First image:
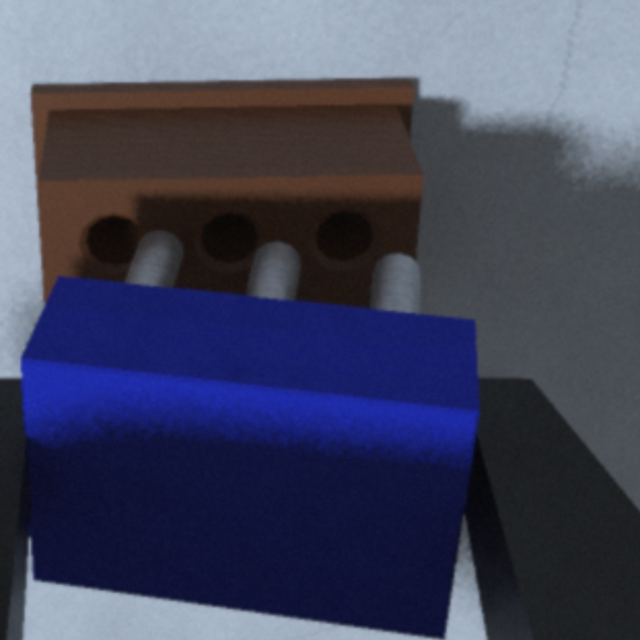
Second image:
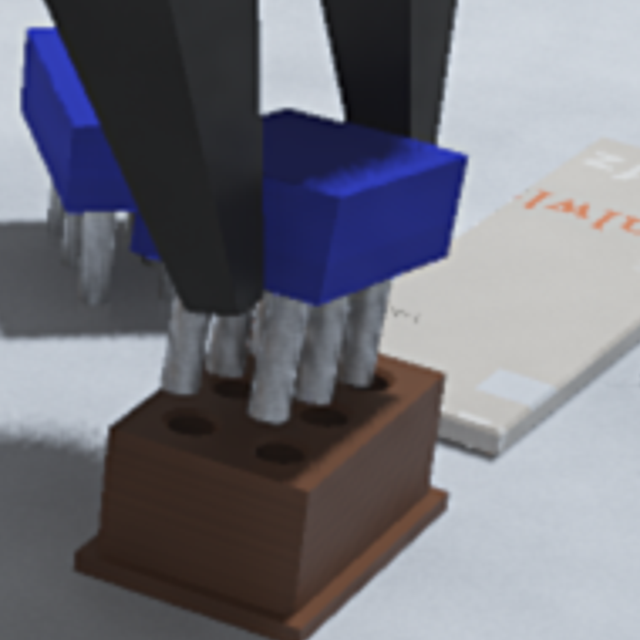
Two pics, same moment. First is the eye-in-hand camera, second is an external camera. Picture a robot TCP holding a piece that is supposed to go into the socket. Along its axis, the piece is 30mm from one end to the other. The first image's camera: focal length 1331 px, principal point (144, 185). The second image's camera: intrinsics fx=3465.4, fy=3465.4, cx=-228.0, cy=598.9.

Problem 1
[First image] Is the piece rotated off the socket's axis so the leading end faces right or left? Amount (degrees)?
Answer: 11° right

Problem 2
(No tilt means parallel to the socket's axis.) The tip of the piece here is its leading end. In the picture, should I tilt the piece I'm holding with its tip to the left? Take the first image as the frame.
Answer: Yes

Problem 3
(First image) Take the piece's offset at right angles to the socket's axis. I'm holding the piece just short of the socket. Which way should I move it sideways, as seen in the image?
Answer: Left.
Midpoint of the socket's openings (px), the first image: (229, 290)
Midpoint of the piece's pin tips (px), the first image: (274, 310)
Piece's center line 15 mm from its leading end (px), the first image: (257, 399)
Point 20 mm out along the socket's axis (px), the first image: (241, 406)
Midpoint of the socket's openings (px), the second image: (280, 399)
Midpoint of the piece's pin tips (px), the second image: (267, 383)
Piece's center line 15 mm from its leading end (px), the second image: (289, 266)
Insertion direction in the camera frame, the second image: [-0.03, 0.86, 0.51]
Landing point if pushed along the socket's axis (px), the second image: (264, 412)
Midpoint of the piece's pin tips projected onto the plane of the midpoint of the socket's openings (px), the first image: (271, 290)
